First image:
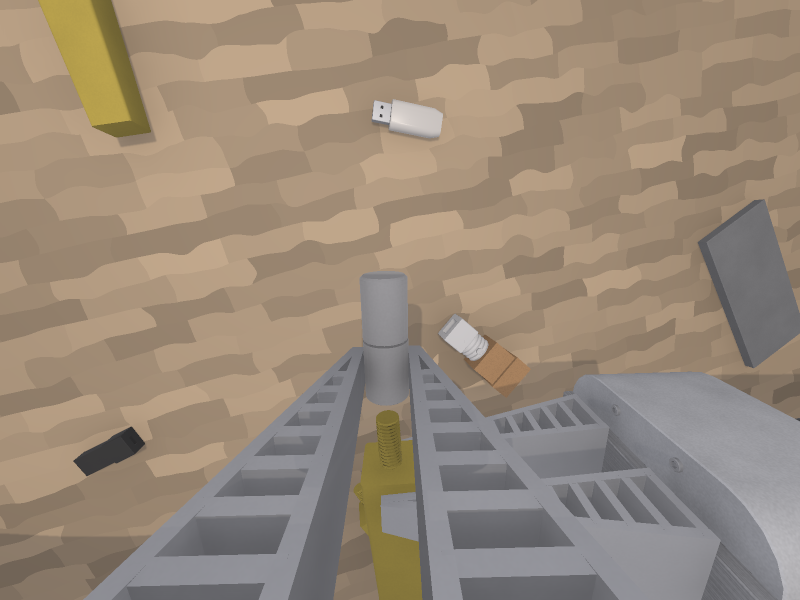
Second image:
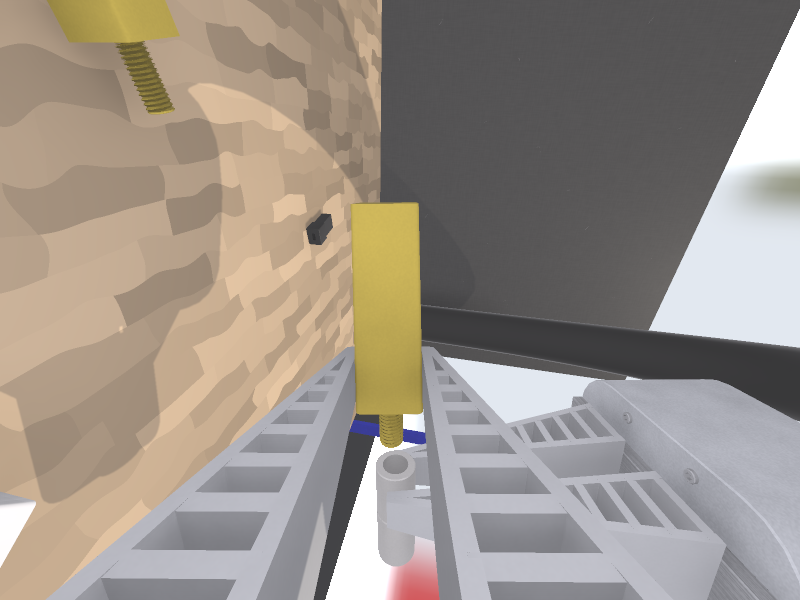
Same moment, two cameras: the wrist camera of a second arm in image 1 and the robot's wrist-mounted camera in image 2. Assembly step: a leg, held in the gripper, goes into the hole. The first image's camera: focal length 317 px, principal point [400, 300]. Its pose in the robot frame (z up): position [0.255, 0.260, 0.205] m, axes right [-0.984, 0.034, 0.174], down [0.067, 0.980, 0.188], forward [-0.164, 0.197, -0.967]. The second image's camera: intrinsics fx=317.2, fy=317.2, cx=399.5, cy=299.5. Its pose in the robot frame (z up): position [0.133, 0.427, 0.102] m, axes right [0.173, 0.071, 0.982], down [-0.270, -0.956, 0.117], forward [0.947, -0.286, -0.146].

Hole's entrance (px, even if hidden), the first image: [387, 393]
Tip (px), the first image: [387, 416]
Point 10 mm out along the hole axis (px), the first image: [388, 415]
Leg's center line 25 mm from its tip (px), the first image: [391, 465]
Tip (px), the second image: [391, 439]
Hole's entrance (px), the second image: [395, 464]
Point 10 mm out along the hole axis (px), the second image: [395, 444]
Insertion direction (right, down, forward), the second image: [0.00, 0.96, 0.27]
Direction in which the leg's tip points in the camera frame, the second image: [0.01, 0.95, 0.31]
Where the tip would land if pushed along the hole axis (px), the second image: [391, 463]
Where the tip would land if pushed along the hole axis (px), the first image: [386, 391]
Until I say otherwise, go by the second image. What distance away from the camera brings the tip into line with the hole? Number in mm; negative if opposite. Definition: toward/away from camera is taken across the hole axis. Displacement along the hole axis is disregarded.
-0.5
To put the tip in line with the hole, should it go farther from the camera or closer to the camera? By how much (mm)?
0.5 mm closer
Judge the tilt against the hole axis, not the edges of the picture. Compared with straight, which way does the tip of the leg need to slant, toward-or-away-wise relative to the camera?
Toward the camera
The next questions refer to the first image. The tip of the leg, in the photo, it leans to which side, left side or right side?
left
